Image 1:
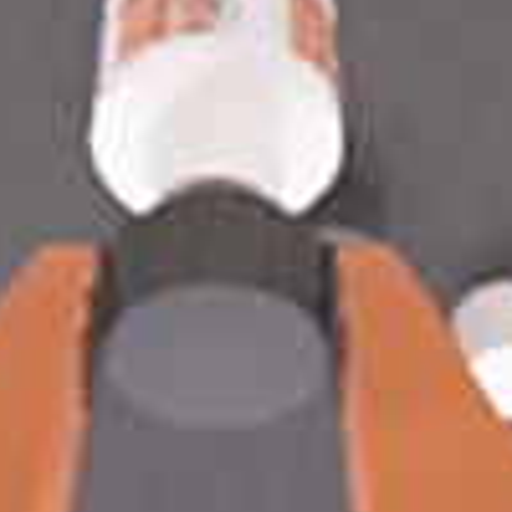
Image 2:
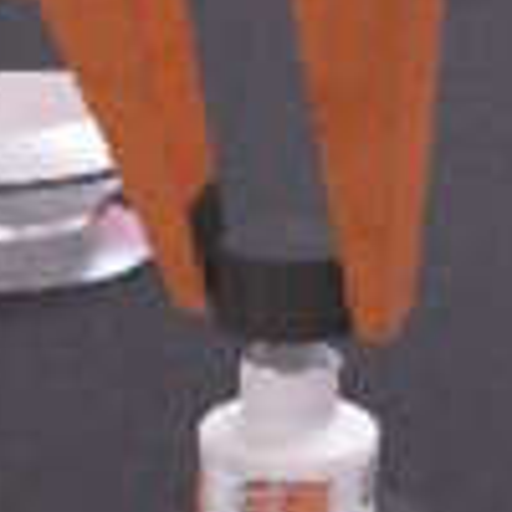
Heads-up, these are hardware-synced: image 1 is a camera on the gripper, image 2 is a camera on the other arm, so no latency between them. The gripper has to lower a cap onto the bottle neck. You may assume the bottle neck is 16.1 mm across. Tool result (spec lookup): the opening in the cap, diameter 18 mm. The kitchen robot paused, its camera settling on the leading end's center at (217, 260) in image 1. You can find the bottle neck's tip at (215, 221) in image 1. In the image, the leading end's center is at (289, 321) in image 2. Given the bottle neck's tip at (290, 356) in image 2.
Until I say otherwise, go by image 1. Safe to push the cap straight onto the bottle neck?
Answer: Yes. It's lined up and straight, so slide it straight on.
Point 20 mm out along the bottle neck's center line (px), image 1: (212, 355)
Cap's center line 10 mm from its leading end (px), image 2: (292, 263)
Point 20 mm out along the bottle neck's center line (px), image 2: (294, 242)
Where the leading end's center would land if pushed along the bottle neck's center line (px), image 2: (288, 356)
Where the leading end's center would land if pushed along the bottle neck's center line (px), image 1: (218, 221)
